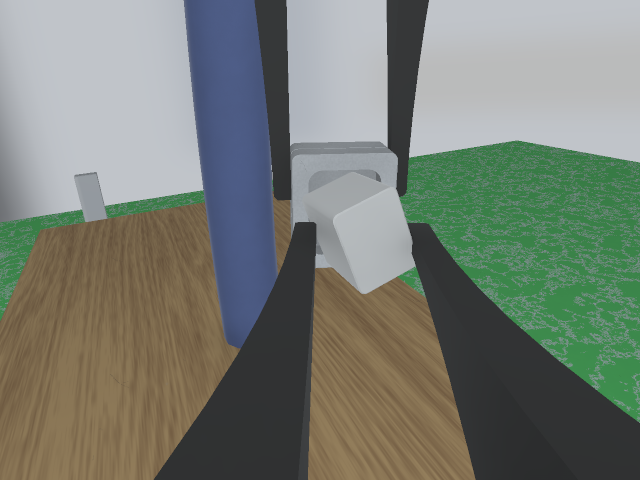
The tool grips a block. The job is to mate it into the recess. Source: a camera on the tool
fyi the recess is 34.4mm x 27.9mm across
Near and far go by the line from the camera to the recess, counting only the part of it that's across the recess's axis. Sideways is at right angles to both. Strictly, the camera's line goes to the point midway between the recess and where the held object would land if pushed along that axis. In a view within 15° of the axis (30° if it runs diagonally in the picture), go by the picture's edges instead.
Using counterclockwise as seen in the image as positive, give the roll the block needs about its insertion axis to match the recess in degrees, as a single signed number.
-20.7
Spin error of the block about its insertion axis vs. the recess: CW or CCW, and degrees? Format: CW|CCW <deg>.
CCW 20.7
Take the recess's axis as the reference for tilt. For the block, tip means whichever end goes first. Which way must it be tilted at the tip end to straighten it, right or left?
right
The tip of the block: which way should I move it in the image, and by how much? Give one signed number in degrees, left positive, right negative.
-15.3°
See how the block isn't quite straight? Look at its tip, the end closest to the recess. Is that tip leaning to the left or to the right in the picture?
Left
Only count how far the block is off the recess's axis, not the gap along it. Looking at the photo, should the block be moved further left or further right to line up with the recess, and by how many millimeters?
Further right, 2 mm
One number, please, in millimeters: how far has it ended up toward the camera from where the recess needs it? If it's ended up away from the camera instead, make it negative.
+6 mm
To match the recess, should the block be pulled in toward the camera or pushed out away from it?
Pushed out
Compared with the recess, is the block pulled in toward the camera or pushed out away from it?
Pulled in
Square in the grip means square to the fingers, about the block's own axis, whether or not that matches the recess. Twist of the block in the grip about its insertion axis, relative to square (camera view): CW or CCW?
CCW
